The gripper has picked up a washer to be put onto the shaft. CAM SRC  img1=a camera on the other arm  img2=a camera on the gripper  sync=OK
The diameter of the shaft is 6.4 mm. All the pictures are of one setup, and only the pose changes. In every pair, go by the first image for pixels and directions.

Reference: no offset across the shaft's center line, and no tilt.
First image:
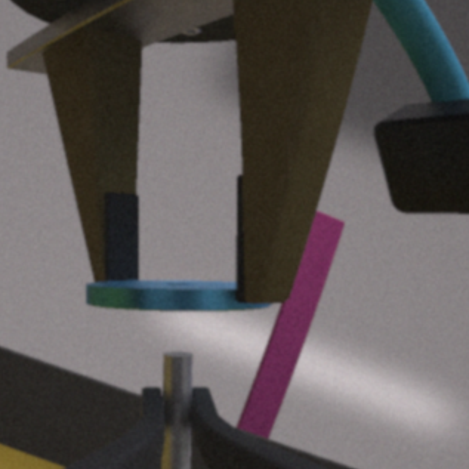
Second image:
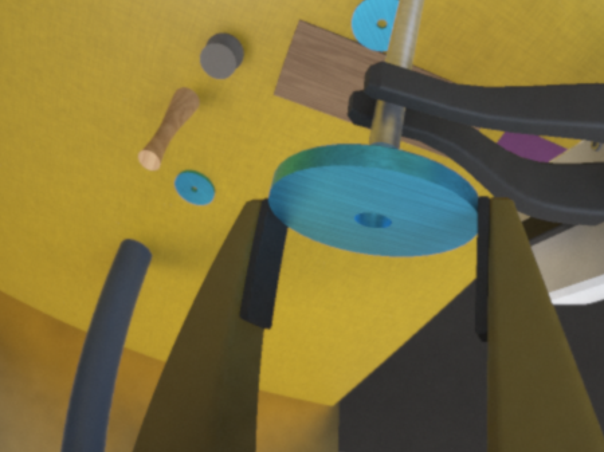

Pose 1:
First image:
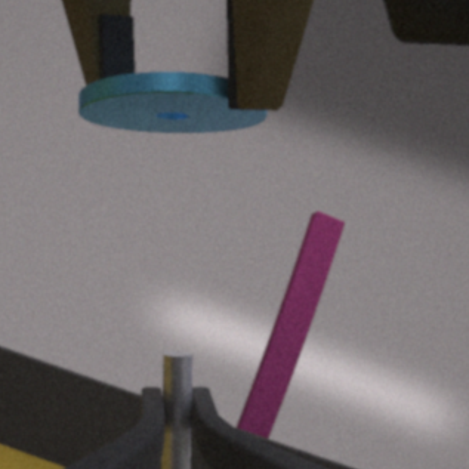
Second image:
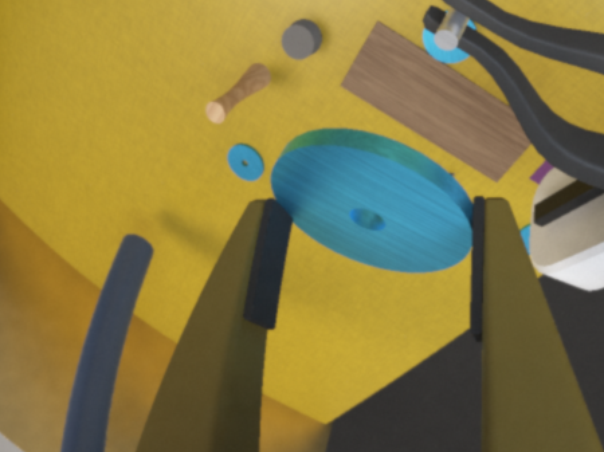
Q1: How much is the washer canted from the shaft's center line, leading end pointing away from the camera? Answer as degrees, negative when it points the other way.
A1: +1.1
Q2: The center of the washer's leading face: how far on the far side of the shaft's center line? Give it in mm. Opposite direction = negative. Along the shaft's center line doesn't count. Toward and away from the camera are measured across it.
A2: -1.0
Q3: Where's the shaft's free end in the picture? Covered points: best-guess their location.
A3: [178, 353]
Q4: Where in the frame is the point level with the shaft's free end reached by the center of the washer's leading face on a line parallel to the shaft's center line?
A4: [171, 354]

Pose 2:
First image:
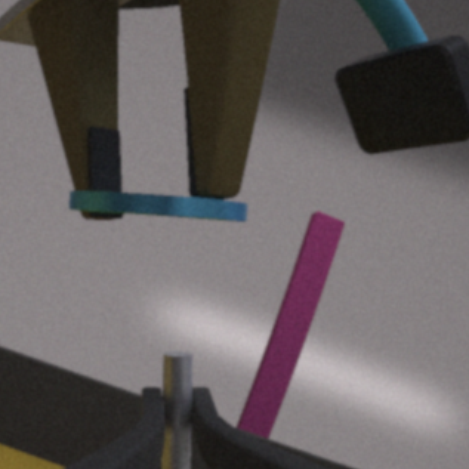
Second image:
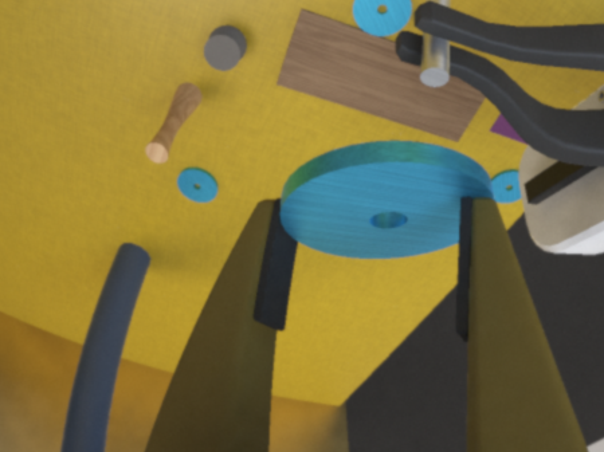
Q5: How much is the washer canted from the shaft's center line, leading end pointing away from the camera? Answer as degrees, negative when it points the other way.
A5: +4.8
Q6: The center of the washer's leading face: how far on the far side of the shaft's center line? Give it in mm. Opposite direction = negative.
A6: +7.0
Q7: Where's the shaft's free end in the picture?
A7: [178, 353]
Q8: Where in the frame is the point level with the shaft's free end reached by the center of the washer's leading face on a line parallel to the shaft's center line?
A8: [157, 348]

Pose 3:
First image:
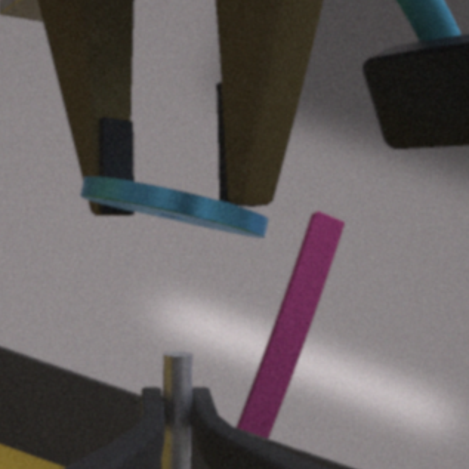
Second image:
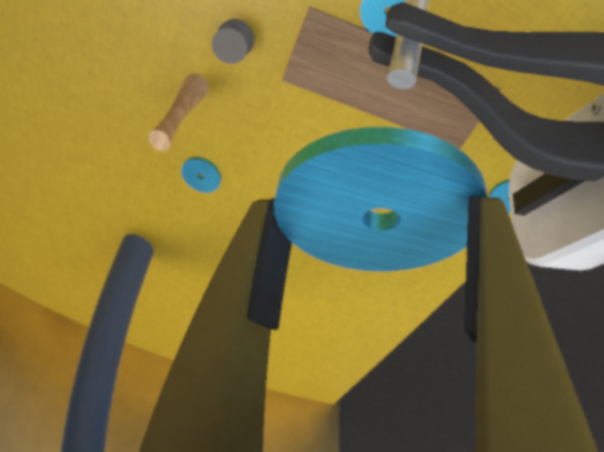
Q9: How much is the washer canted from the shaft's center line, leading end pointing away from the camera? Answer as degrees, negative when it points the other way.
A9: +1.4
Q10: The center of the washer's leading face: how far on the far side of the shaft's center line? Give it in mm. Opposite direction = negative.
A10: -0.6
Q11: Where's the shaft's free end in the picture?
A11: [178, 353]
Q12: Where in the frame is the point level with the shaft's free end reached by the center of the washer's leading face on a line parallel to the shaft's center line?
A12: [171, 354]
